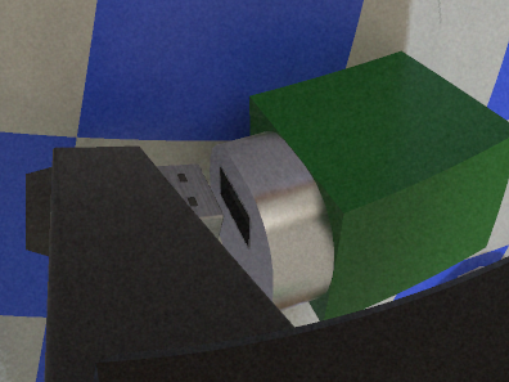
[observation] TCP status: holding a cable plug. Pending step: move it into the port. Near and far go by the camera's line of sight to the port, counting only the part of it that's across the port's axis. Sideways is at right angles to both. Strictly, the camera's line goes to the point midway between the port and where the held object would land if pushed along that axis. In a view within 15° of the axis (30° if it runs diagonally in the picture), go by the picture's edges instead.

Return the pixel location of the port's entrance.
(234, 205)
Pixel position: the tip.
(207, 203)
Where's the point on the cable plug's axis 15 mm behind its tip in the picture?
(110, 209)
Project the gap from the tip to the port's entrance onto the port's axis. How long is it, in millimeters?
4.6 mm
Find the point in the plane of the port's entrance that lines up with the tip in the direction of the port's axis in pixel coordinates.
(236, 195)
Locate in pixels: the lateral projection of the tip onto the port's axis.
(206, 212)
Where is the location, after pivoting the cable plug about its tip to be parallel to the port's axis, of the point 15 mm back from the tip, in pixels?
(110, 225)
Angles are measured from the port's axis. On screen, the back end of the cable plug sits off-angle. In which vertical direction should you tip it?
Down
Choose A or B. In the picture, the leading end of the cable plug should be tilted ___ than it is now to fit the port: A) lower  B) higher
B
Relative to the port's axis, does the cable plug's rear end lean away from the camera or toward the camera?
toward
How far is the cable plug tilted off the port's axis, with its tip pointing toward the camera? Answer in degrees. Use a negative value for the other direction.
-8
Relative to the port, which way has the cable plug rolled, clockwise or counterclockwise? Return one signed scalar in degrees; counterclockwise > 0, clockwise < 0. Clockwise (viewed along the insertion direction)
0
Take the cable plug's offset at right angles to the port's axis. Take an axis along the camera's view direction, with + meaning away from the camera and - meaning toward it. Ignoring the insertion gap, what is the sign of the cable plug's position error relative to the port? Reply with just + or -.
-
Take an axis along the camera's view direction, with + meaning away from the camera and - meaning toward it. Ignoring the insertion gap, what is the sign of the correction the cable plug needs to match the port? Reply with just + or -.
+
